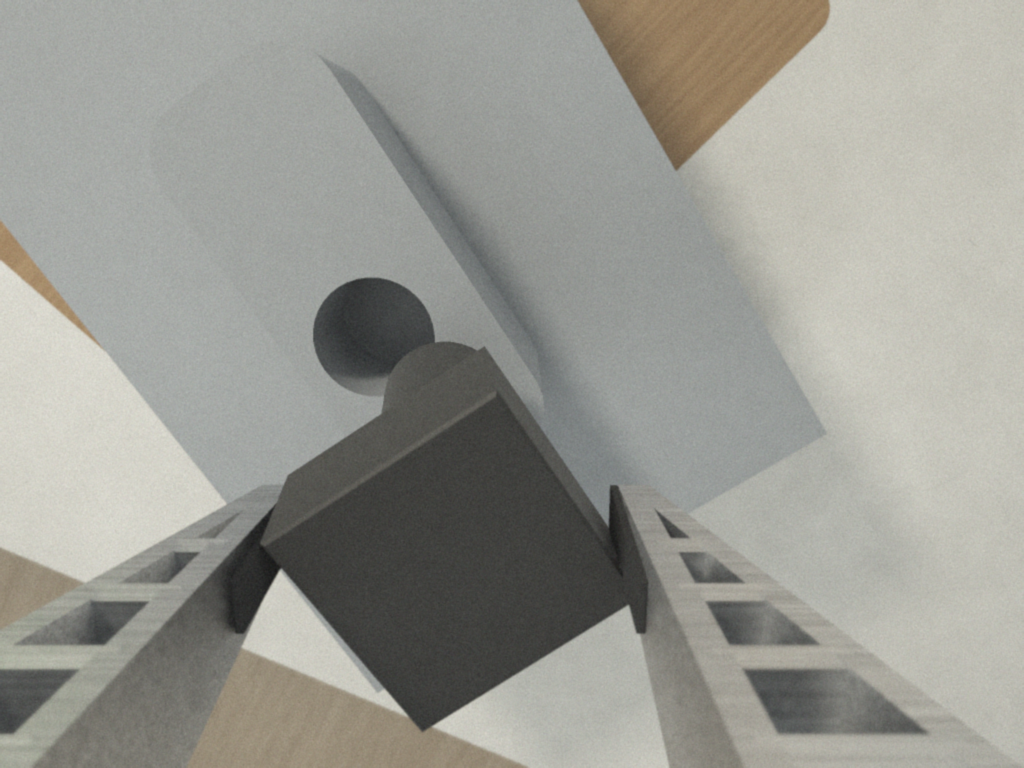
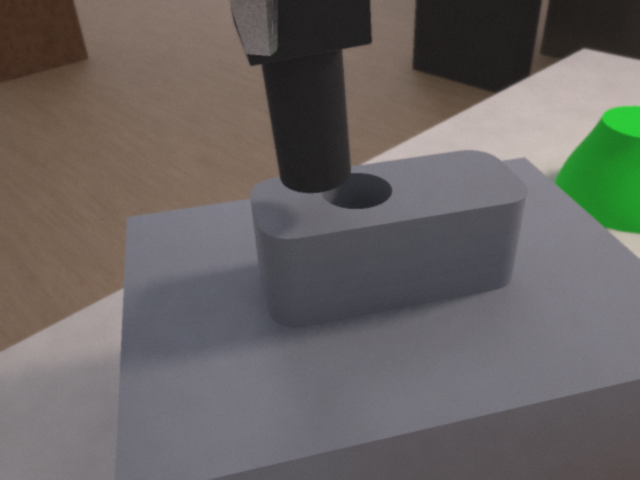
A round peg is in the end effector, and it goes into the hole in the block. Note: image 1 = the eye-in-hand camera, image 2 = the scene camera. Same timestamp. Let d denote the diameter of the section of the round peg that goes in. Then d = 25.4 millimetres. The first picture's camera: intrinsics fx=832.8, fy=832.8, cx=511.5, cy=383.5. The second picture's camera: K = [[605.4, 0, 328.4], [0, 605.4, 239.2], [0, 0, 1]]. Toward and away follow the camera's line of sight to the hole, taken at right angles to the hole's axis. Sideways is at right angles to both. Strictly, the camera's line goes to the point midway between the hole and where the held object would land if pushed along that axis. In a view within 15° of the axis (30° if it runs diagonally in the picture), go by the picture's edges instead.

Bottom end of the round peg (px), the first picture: [444, 400]
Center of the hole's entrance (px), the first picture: [373, 338]
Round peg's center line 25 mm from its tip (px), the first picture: [447, 441]
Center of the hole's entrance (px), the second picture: [356, 190]
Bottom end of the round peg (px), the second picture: [315, 172]
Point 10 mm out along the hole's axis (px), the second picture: [356, 167]
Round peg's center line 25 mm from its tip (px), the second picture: [307, 108]
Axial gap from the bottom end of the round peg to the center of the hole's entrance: 15.2 mm
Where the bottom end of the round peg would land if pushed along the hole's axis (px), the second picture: [317, 208]
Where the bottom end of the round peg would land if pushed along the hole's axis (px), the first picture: [450, 381]
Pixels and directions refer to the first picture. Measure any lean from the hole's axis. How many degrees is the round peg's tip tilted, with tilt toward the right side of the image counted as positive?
-6°
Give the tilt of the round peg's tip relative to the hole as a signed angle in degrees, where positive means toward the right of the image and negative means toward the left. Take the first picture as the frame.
-6°
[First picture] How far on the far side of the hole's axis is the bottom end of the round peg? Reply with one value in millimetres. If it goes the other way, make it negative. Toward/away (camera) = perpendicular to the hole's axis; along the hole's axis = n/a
1.3
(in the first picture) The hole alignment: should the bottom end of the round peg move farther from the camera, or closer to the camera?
Closer
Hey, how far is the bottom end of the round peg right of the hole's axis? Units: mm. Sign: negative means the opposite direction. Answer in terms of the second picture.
-15.0
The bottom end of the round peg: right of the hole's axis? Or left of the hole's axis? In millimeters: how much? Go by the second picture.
15.0 mm left
